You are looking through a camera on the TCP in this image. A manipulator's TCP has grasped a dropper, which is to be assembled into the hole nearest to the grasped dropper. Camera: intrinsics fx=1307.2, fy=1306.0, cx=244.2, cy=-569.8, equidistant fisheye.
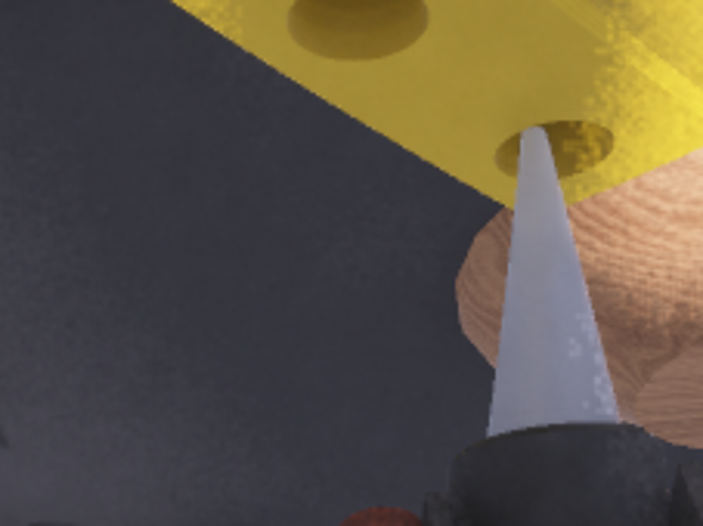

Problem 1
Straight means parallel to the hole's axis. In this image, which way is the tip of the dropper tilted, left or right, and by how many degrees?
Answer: Right, 2 degrees
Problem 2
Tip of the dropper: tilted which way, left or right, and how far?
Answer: 2° to the right
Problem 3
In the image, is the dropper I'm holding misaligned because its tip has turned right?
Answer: Yes
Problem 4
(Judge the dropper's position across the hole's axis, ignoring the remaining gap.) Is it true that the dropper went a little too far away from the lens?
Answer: No
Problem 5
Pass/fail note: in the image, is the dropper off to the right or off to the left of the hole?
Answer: Off to the left
